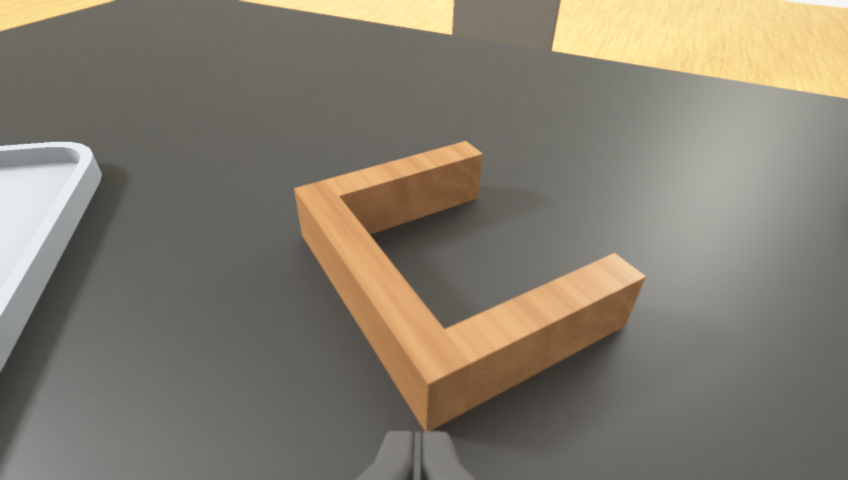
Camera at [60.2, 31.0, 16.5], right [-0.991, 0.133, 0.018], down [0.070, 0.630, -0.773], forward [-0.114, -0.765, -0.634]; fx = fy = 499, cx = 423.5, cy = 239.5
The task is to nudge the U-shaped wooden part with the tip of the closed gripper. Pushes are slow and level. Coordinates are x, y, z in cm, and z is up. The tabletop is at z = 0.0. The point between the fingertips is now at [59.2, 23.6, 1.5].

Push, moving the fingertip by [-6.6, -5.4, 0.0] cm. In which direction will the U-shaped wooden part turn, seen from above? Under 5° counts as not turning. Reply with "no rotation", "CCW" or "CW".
CCW

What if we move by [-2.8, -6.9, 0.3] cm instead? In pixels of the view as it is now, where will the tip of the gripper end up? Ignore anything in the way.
[463, 290]

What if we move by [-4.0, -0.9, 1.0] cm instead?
[538, 405]
